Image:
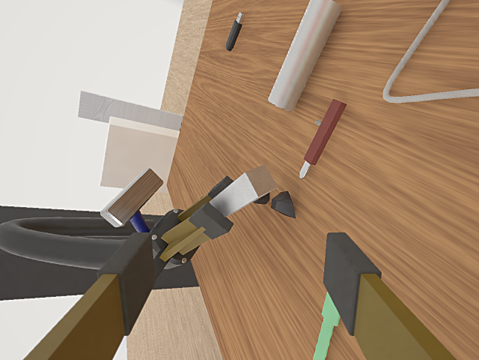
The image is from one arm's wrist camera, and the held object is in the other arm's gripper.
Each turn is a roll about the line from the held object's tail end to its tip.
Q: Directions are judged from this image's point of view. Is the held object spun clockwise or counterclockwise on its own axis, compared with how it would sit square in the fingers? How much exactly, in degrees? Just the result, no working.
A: 26° clockwise
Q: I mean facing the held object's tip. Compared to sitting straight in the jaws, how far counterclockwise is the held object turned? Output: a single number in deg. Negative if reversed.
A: -26
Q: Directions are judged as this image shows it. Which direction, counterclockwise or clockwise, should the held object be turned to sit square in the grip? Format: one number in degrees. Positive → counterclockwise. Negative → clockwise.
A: 26
